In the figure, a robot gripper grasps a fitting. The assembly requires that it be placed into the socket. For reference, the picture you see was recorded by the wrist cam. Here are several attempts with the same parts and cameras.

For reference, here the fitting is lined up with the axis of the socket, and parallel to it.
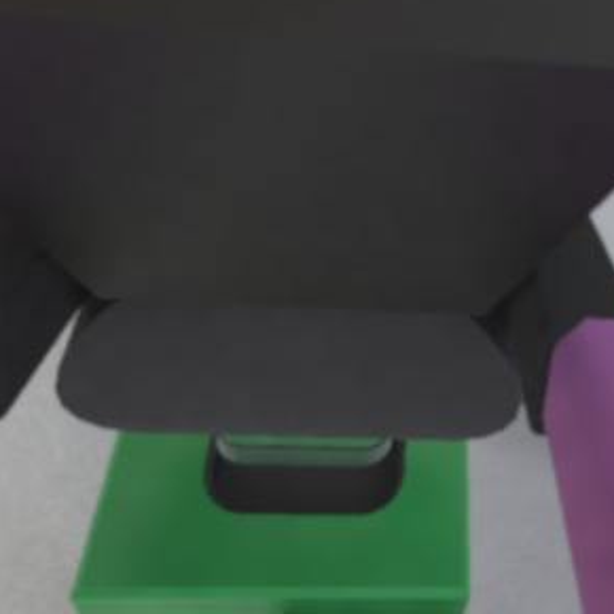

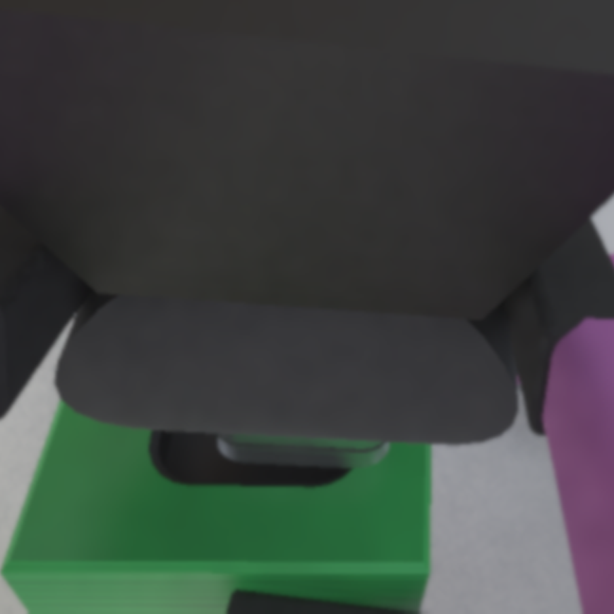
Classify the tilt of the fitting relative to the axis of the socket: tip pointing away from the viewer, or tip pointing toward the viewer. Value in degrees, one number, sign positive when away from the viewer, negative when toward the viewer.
0.0
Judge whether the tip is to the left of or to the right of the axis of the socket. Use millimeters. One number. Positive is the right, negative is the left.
+5.8

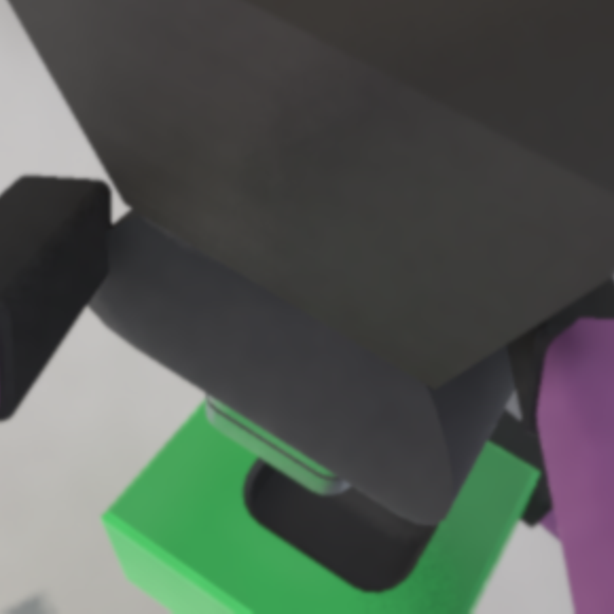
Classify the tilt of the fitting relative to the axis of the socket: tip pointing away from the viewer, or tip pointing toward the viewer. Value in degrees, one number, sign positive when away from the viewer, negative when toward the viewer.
-0.3
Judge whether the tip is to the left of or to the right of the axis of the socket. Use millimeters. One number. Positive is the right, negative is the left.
-6.7

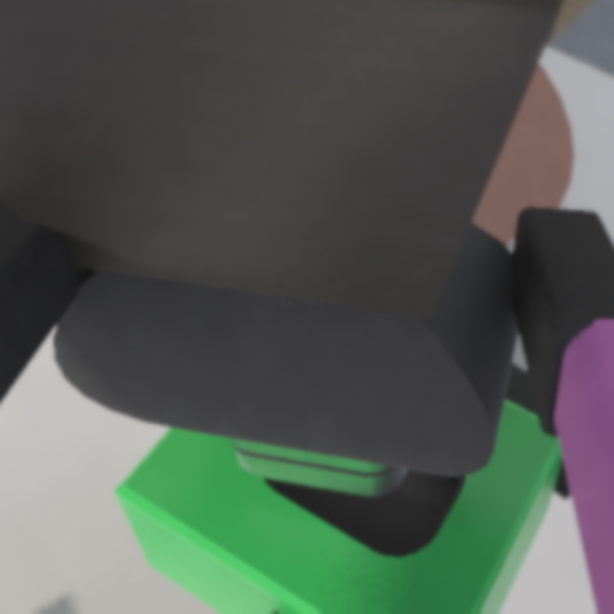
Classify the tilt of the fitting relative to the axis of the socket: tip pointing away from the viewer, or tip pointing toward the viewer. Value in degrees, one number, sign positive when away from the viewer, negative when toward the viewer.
-3.8
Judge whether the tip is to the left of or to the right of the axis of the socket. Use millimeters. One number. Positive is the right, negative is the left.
-3.9

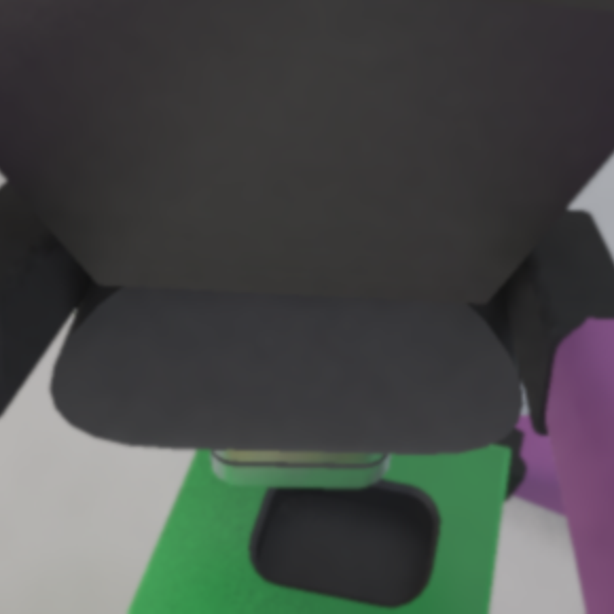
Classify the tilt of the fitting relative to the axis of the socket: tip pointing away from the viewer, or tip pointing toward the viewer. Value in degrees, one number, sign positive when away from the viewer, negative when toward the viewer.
-3.3
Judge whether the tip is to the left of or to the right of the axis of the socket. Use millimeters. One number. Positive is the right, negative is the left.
-6.2

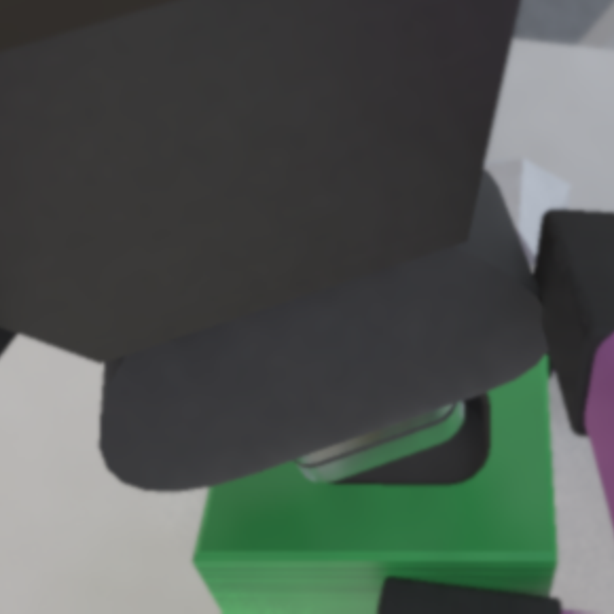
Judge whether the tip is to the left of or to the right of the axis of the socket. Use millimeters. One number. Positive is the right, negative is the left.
-2.5

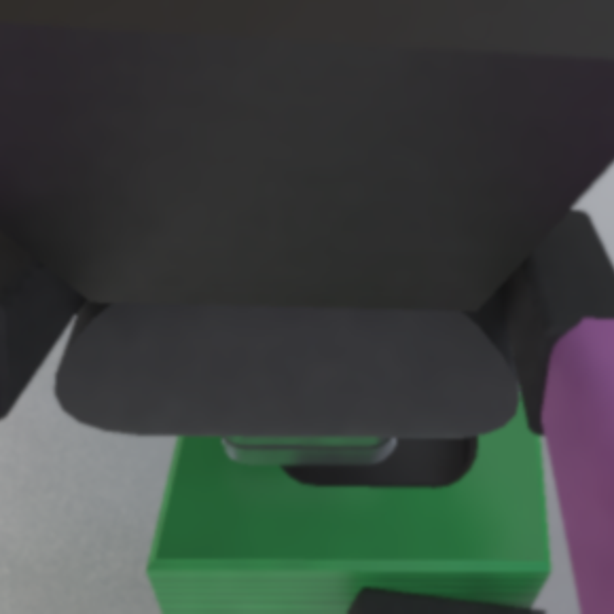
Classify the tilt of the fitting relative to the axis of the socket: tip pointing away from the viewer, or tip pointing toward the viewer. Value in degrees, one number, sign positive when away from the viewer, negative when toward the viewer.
+0.1
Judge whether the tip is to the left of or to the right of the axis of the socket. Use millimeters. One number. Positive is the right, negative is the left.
-8.6

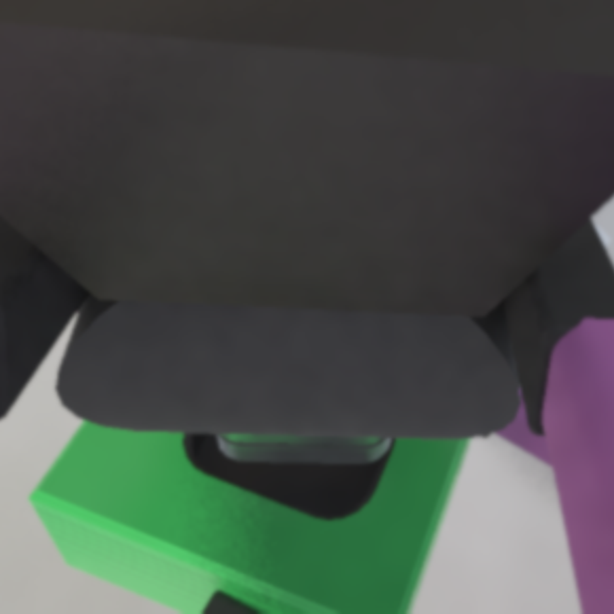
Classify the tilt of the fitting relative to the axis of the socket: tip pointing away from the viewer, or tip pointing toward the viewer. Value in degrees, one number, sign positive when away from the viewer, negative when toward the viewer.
0.0
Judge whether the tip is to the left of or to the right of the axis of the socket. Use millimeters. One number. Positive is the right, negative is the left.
+2.2
